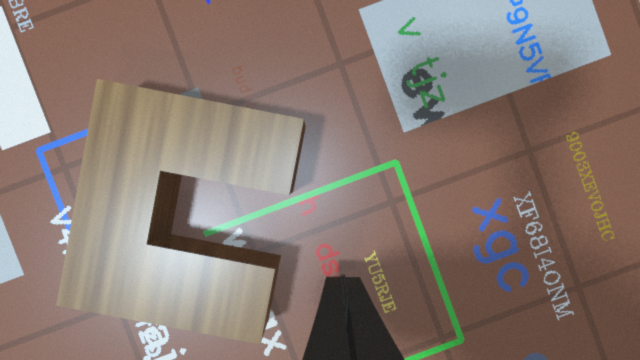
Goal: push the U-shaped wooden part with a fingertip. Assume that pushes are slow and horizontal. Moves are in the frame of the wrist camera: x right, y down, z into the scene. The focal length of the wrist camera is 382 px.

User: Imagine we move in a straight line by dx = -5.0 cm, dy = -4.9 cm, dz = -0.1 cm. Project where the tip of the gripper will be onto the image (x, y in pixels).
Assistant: [206, 156]

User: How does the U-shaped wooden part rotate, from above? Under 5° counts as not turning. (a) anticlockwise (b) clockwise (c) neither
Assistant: a

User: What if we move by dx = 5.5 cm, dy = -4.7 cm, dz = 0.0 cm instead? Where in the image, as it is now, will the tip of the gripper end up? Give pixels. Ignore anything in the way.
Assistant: [489, 161]

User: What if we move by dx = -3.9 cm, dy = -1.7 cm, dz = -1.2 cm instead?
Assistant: [231, 248]

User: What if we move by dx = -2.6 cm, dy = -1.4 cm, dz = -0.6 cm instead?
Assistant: [269, 254]
